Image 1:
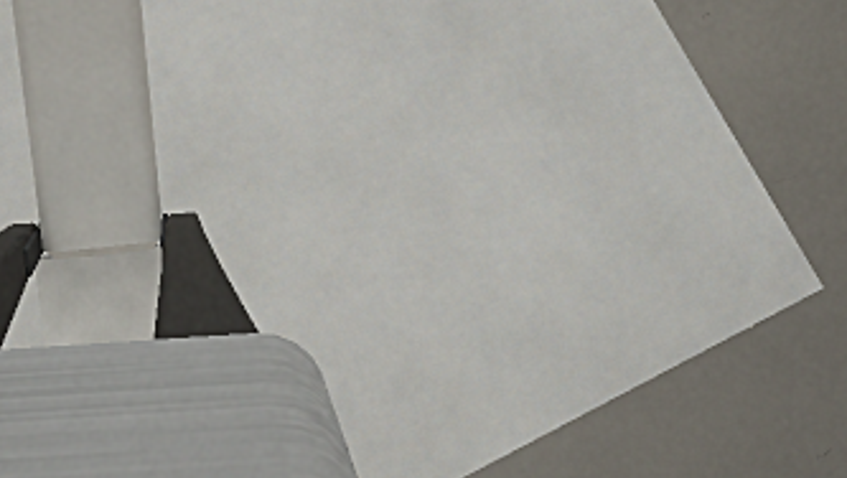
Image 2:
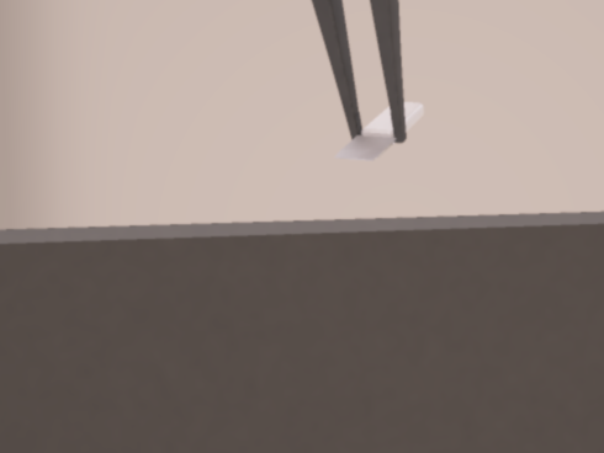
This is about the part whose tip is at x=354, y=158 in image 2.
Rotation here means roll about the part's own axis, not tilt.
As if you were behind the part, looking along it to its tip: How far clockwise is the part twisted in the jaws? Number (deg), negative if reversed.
-6

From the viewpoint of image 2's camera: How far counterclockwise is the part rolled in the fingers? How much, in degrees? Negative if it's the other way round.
-6

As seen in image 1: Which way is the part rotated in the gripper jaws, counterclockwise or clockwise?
counterclockwise
